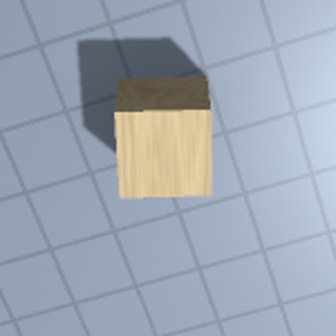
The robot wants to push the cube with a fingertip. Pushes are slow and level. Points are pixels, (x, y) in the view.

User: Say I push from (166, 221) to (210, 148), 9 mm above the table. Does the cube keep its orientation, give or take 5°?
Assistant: No.
